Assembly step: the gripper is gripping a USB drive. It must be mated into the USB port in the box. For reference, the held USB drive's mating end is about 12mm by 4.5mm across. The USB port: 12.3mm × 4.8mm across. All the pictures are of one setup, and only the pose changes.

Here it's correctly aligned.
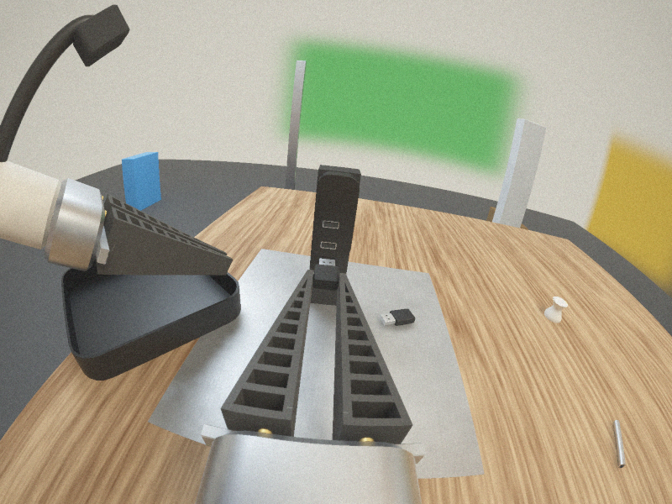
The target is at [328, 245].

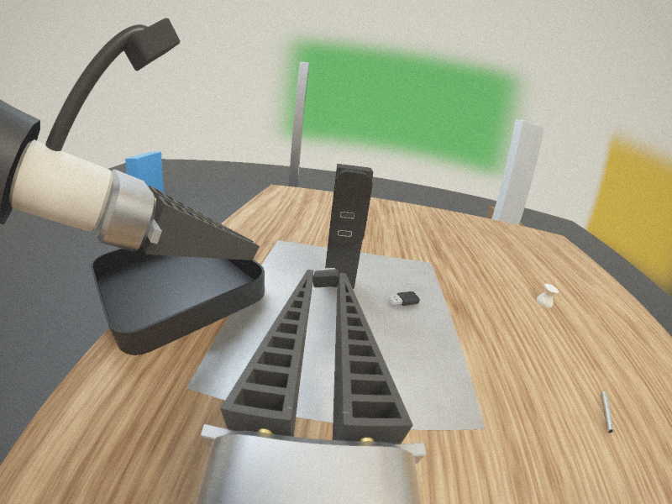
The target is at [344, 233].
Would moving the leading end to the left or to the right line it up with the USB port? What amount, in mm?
Right, 14.9 mm
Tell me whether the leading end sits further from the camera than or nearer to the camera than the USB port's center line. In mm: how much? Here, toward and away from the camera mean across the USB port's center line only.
Further, 2.9 mm
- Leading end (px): [327, 271]
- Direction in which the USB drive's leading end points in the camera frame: [0.01, -0.15, 0.99]
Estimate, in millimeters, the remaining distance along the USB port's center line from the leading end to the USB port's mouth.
Hard to tell from this far: probably 45 to 75 mm. A closer look would help.

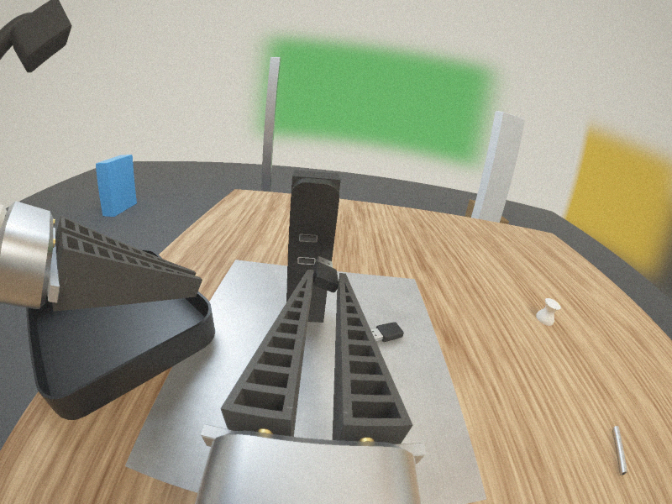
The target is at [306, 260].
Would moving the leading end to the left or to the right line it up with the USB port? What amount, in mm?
Left, 13.7 mm
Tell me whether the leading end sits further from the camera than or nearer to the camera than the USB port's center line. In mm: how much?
Further, 0.1 mm
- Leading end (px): [324, 261]
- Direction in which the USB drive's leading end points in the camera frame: [-0.07, -0.46, 0.88]
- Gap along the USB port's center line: 0.5 mm
